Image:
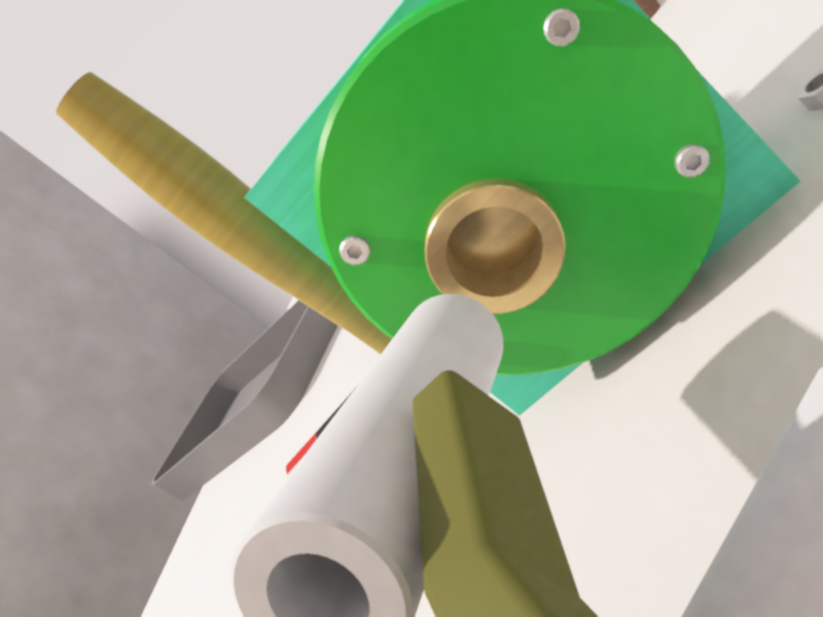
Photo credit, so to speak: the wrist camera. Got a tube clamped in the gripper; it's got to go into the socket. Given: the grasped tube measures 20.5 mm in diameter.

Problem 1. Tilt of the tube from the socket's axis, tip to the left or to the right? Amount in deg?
Right, 10.0 degrees
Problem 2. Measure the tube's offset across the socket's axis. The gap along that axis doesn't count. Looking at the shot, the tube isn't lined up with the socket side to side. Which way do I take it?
Right
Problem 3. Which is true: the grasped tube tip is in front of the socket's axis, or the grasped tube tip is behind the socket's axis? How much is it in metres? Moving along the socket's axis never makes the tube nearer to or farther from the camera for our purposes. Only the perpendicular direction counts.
Behind, 0.0100 m
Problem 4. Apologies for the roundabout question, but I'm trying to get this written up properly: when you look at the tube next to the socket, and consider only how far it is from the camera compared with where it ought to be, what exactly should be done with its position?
Move it closer to the camera
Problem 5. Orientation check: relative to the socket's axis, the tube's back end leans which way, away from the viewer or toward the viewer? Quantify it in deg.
Toward, 10.1 degrees
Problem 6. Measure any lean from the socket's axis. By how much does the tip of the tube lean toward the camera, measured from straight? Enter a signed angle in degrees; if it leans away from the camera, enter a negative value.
-10.1°
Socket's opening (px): (494, 253)
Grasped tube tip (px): (453, 341)
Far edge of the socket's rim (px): (497, 296)
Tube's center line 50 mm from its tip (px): (389, 463)
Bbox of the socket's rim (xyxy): [445, 206, 543, 296]
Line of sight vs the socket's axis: 23.2 degrees
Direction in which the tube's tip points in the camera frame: [0.23, -0.30, 0.92]
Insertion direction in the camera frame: [0.05, -0.46, 0.89]
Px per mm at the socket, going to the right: 4.5
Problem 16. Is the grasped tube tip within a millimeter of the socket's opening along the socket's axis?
No
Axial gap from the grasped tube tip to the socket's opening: 0.0208 m
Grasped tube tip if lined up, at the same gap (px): (500, 294)
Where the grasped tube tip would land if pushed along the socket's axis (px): (452, 296)
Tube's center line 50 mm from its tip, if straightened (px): (455, 514)
